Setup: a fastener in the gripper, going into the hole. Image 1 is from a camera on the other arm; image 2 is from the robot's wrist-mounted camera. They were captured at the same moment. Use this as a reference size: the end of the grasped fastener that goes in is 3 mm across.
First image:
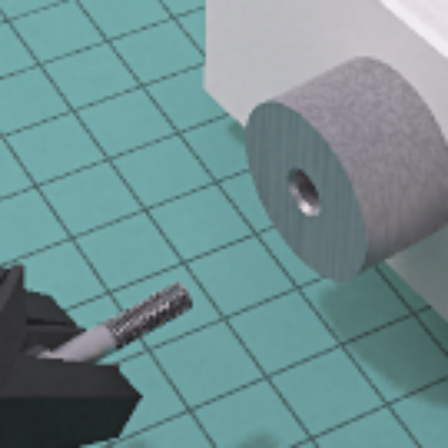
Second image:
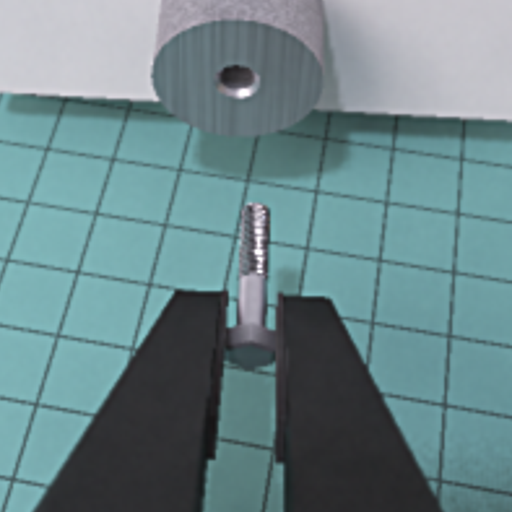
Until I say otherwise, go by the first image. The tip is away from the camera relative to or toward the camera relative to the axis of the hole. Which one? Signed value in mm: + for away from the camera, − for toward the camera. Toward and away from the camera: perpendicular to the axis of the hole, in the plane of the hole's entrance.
-0.3

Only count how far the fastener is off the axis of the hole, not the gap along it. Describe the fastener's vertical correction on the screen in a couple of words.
Move it up

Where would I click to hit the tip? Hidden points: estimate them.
(183, 295)

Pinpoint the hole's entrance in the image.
(303, 192)

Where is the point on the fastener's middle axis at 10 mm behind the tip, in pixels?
(93, 346)

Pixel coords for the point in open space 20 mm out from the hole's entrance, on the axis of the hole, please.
(130, 283)

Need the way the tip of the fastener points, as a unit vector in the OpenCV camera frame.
[0.79, -0.40, 0.47]

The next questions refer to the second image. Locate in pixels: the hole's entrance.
(236, 81)

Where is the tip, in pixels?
(256, 210)

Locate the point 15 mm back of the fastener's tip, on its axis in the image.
(250, 341)

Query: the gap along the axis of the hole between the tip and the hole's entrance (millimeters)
16.0 mm

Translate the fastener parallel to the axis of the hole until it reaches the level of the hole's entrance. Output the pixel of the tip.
(262, 93)

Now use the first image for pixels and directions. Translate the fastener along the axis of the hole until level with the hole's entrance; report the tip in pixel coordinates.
(321, 221)

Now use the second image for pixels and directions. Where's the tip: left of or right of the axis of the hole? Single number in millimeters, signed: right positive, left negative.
2.8
